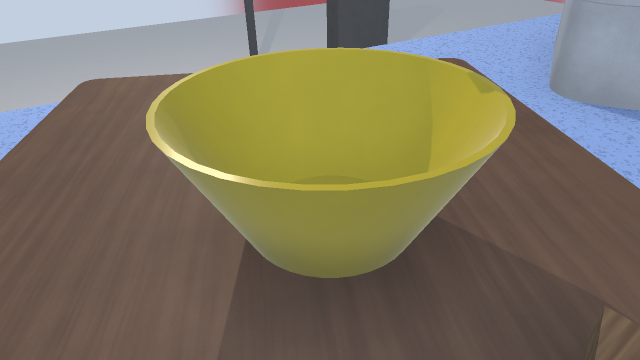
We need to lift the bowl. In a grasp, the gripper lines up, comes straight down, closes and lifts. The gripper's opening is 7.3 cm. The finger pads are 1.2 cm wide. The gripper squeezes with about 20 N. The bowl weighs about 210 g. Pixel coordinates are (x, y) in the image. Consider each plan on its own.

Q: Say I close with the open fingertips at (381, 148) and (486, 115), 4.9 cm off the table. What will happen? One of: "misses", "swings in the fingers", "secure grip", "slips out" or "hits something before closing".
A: swings in the fingers

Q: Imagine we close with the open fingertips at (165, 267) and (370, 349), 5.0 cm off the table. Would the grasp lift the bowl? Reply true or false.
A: false
